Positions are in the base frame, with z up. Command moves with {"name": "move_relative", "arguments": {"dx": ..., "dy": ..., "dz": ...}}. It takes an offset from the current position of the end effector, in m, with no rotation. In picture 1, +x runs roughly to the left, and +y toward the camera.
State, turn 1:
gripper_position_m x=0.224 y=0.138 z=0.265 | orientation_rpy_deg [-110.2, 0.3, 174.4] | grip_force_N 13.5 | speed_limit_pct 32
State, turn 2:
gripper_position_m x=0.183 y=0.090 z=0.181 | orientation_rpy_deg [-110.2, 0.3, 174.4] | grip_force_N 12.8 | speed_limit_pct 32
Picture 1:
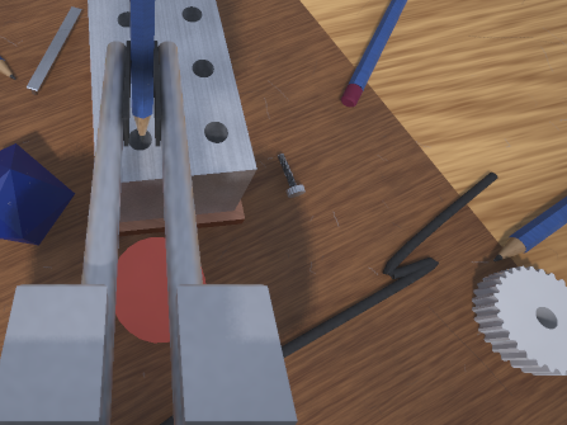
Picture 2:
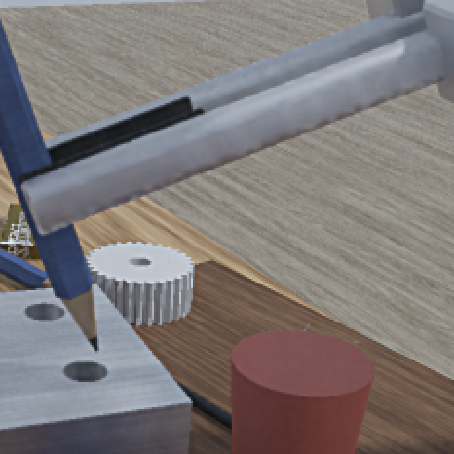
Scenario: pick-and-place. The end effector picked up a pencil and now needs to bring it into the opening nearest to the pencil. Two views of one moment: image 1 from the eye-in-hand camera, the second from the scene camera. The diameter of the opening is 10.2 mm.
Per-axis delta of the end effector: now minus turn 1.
x=-0.041 y=-0.048 z=-0.084
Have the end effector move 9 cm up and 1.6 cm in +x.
{"name": "move_relative", "arguments": {"dx": 0.016, "dy": 0.000, "dz": 0.090}}
